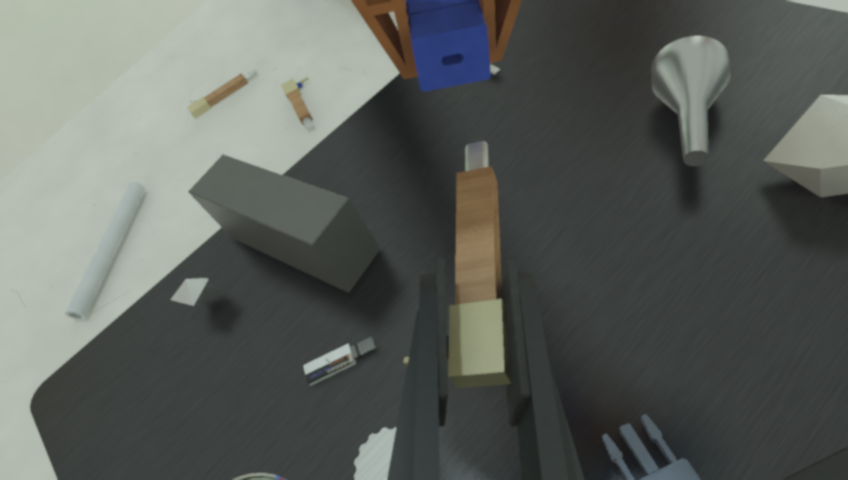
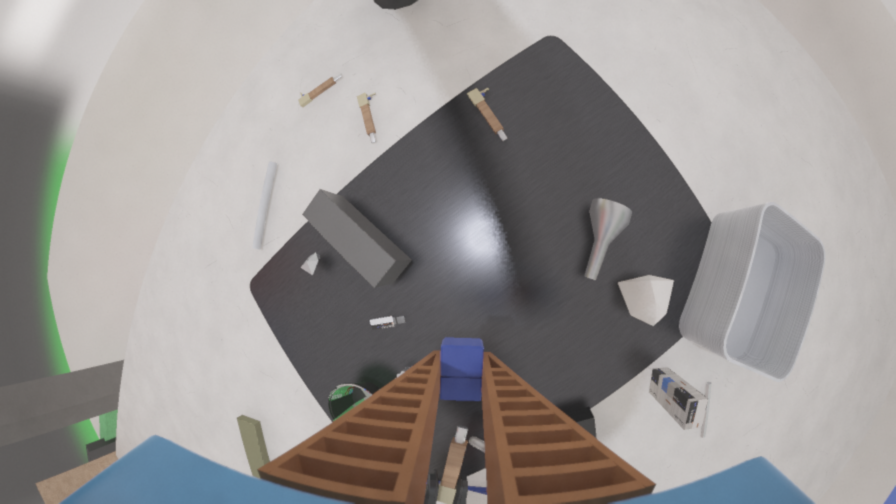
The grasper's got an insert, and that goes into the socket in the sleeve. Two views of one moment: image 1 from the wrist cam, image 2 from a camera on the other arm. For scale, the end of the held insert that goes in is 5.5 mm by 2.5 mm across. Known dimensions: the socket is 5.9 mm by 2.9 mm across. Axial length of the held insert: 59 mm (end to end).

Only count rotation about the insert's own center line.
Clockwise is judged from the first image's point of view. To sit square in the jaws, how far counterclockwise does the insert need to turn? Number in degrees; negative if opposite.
-19.2
